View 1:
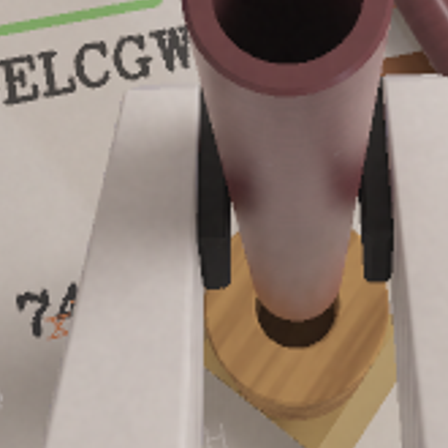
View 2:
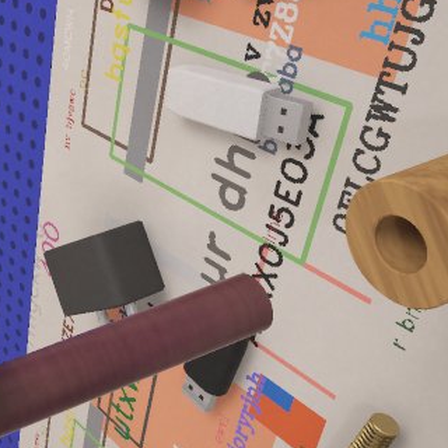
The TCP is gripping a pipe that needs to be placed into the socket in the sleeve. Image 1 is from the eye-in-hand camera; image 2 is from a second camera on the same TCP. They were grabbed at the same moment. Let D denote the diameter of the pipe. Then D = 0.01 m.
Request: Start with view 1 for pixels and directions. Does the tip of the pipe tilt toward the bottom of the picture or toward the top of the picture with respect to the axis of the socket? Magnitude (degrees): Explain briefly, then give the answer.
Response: Tip at [297, 272]
50 mm back along its center line: [294, 190]
If it were straight, that would be at [294, 191]
The difference has a component of 1.2 px toward the top of the picture
At about 12.94 px/mm, that's 1.2 / 12.94 = 0.1 mm
Its tail end leans asin(0.1 / 50) = 0° that way
Final answer: 0 deg

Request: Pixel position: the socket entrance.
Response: [296, 304]

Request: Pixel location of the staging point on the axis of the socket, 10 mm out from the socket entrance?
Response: [296, 295]

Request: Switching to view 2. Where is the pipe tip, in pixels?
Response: [251, 301]

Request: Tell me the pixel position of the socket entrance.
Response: [398, 245]

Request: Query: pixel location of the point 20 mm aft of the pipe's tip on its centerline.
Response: [148, 342]

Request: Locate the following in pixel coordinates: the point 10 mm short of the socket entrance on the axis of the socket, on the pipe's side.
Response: [353, 262]

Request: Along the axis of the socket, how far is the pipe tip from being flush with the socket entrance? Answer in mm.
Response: 31.6 mm

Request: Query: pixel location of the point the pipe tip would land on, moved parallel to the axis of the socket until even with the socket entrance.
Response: [398, 244]

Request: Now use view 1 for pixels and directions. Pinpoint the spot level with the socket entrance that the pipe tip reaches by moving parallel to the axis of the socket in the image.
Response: [298, 303]
